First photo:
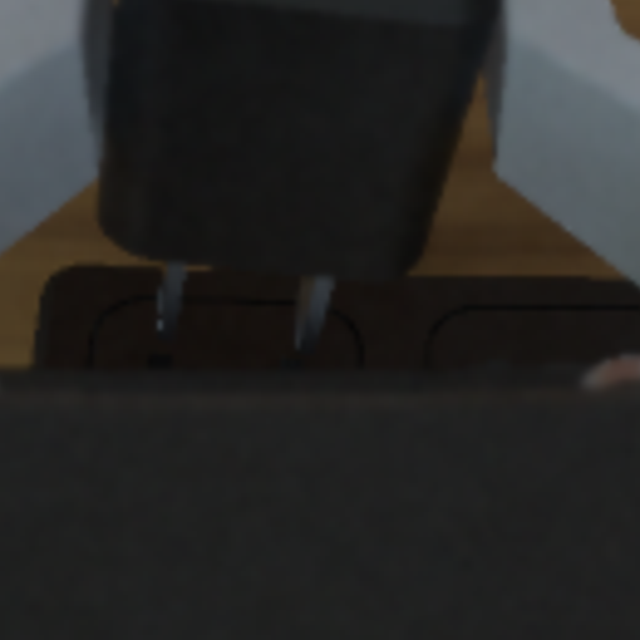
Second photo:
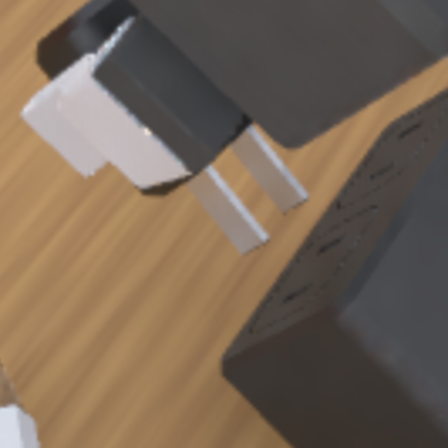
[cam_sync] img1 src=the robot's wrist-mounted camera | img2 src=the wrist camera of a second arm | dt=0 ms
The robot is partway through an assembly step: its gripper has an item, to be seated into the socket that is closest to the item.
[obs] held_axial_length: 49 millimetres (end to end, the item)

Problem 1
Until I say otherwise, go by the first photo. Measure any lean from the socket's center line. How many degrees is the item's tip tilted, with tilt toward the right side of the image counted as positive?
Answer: -6°

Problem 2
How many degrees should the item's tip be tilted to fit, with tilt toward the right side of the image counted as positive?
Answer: 6°

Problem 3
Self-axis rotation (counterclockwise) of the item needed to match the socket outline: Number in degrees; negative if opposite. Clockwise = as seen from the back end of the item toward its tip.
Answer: 0

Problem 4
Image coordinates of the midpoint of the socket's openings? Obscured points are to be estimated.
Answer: (224, 385)

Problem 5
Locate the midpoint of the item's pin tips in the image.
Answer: (236, 323)

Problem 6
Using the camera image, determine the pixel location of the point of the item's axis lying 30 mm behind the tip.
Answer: (282, 92)

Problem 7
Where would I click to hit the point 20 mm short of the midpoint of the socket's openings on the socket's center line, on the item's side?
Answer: (227, 252)

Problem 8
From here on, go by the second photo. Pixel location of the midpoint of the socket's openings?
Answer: (314, 268)

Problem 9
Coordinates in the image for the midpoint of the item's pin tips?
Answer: (277, 226)

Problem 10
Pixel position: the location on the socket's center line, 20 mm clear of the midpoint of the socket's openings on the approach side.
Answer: (232, 182)

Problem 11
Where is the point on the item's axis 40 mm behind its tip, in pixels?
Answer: (126, 38)

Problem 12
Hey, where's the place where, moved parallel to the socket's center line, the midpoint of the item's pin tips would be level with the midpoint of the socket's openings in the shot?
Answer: (314, 266)

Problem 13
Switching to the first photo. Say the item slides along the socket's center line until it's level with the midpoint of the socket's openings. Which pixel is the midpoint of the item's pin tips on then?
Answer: (234, 381)

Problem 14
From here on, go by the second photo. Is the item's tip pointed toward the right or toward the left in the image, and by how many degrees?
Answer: Toward the left, 5°

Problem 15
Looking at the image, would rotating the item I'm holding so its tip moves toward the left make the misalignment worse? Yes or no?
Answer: Yes
